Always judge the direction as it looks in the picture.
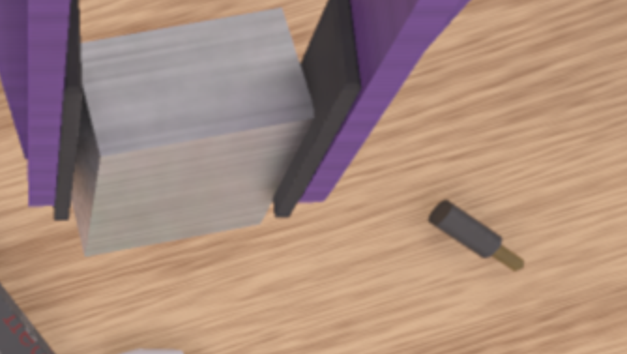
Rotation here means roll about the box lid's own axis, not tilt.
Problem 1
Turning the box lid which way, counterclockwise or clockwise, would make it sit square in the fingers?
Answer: Clockwise
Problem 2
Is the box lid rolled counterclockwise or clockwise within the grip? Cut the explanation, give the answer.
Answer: Counterclockwise
